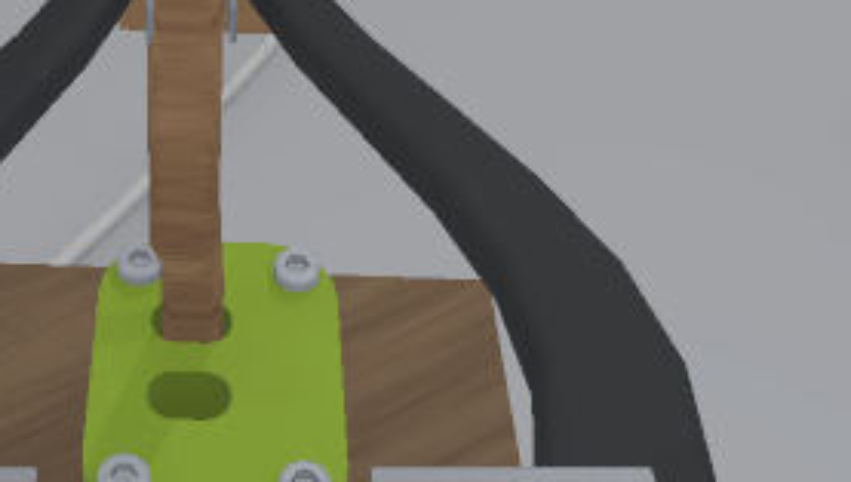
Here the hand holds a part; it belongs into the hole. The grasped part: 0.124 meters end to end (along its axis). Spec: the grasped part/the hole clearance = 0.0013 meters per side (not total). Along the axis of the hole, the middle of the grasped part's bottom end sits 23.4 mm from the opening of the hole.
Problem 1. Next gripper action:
It's lined up and straight, so push it straight in.
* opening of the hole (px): (189, 395)
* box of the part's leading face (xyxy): [162, 255, 203, 274]
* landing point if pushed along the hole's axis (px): (182, 394)
